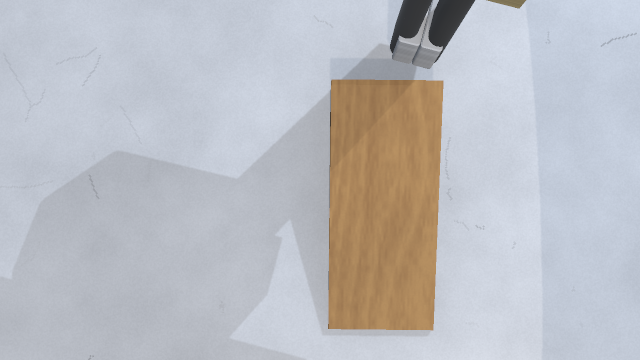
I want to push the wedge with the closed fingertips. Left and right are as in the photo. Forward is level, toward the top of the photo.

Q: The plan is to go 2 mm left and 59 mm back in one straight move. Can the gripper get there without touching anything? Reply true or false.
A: false
